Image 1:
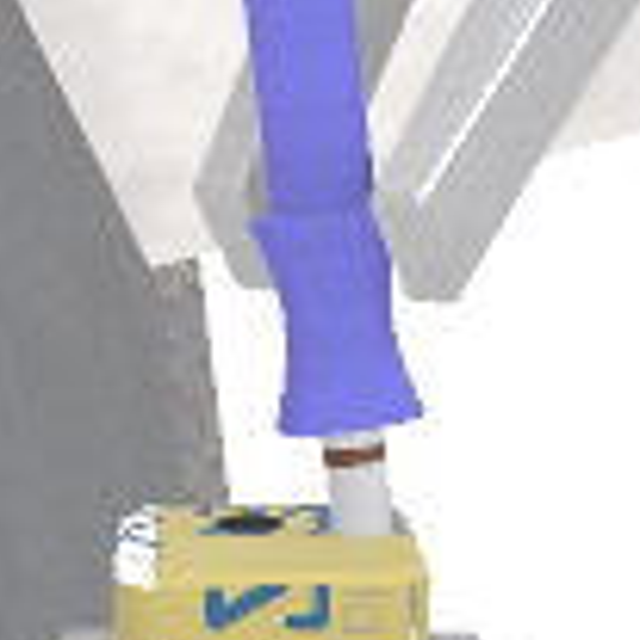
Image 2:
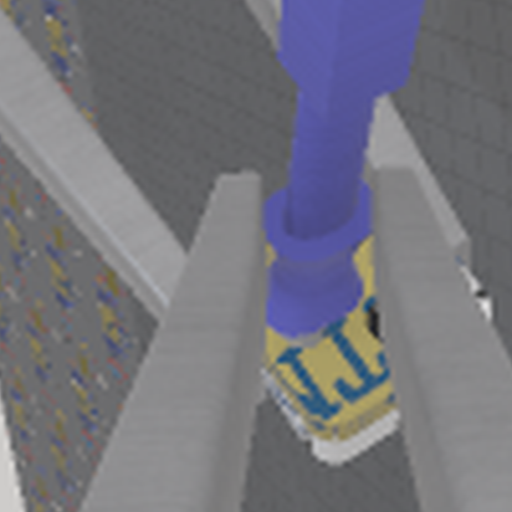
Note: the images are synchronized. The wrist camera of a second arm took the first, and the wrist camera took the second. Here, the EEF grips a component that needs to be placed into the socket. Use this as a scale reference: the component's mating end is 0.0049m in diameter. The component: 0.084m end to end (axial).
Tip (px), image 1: (363, 529)
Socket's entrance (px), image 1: (249, 523)
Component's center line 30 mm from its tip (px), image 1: (316, 145)
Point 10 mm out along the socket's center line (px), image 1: (248, 402)
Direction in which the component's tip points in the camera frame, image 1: [0.13, 0.92, 0.37]
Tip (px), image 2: (303, 330)
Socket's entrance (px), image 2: (392, 319)
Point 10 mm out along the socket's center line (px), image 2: (395, 286)
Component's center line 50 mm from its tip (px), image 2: (342, 65)
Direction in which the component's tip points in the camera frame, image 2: [-0.11, 0.51, 0.86]
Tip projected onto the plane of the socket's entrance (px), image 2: (303, 331)
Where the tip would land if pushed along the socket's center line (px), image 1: (363, 535)
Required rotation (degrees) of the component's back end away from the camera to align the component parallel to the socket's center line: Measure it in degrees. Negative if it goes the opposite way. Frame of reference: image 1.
2
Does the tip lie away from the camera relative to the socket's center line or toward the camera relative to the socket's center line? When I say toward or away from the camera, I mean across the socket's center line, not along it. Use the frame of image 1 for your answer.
Toward
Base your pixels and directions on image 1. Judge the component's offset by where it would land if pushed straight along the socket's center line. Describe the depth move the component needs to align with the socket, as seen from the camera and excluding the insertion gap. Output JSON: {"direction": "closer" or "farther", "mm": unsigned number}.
{"direction": "farther", "mm": 3.9}
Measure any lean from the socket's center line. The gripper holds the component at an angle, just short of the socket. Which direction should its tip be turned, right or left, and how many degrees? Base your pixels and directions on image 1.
Left, 7 degrees
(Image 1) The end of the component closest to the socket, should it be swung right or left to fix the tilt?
It should be swung left.
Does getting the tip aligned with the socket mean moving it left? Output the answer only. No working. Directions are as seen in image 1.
Yes
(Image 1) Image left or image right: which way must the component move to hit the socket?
Image left
